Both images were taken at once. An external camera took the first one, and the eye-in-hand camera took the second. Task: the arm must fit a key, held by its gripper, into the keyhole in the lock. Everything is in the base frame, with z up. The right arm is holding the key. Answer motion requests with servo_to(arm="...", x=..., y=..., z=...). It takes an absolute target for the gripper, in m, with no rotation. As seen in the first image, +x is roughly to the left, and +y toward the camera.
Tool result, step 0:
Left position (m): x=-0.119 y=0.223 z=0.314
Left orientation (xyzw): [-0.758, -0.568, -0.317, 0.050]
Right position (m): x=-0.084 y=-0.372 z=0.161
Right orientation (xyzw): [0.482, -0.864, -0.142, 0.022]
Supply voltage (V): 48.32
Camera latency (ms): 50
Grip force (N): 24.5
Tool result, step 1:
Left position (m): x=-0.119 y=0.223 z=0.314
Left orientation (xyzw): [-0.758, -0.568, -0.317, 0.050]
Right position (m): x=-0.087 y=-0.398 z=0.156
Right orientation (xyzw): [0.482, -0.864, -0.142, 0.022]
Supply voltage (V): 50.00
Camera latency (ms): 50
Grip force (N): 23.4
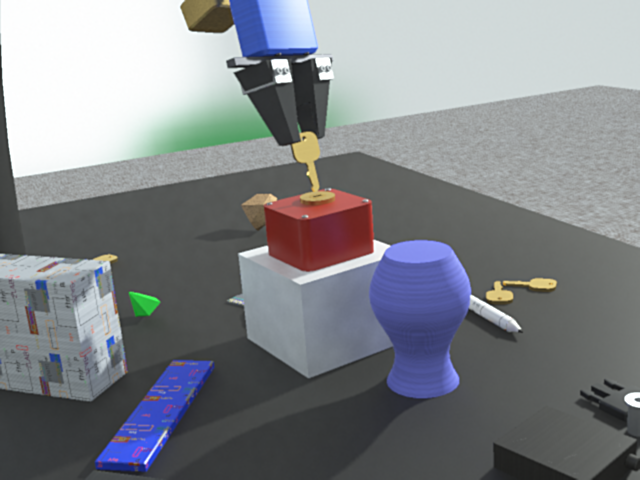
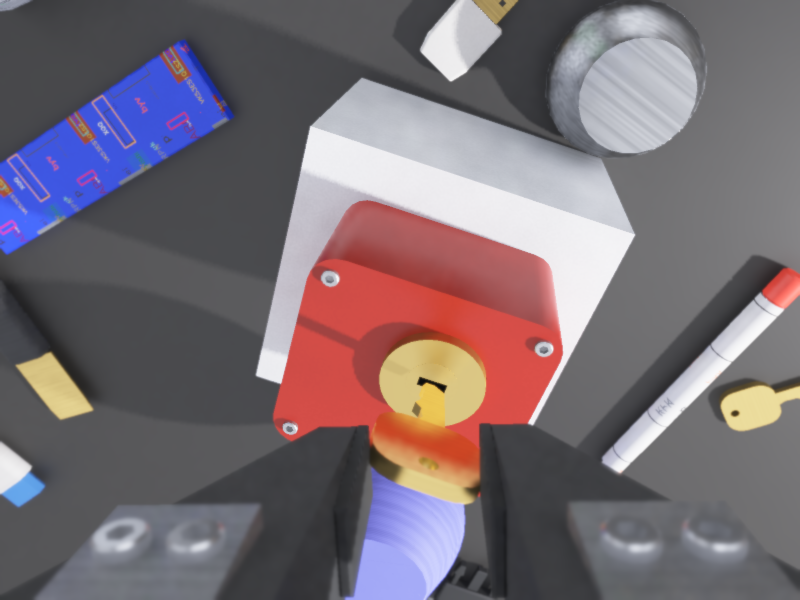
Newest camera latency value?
50 ms

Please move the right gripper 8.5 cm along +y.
servo_to(arm="right", x=-0.087, y=-0.313, z=0.156)
